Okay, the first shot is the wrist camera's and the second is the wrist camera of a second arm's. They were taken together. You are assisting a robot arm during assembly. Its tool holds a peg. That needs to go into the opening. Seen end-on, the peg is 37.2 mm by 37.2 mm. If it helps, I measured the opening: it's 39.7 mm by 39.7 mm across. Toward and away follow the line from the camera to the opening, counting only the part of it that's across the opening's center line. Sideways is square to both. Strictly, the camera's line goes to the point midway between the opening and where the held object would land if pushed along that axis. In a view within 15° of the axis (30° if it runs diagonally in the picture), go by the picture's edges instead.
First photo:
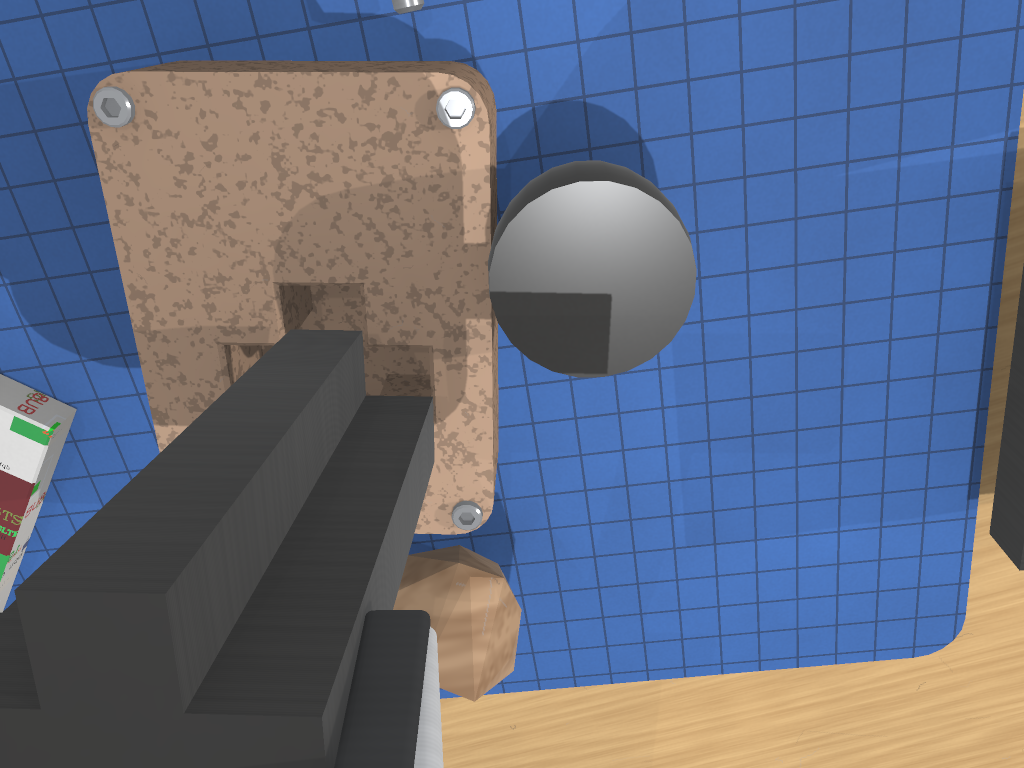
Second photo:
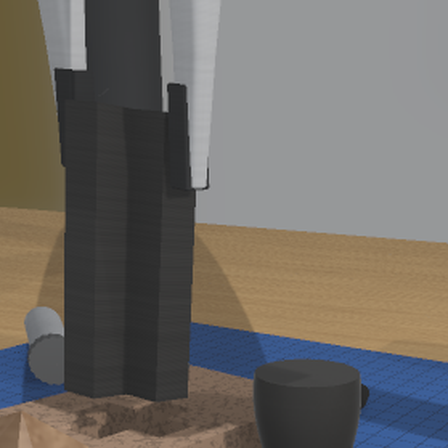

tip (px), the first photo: [333, 427]
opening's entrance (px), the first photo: [328, 384]
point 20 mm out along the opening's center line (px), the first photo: [301, 434]
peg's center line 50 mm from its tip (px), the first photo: [240, 577]
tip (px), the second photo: [128, 388]
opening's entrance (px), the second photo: [132, 416]
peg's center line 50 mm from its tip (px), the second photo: [132, 222]
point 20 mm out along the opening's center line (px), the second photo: [128, 355]
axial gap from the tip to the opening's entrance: 10.9 mm
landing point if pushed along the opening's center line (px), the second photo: [130, 421]
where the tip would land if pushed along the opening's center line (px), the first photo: [346, 400]
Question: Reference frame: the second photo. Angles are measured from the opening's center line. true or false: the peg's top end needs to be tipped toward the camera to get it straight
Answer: true
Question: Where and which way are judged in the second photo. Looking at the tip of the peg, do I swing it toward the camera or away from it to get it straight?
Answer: Away
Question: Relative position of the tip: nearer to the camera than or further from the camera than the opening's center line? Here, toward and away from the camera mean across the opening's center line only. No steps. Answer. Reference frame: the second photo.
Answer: nearer
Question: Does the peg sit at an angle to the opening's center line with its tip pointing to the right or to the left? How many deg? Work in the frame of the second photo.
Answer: left, 5°
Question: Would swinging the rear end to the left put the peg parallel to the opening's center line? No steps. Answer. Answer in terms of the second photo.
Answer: yes
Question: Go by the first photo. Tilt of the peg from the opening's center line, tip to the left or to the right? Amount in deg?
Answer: right, 3°
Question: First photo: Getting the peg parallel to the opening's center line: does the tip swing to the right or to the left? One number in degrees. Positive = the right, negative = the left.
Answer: -3
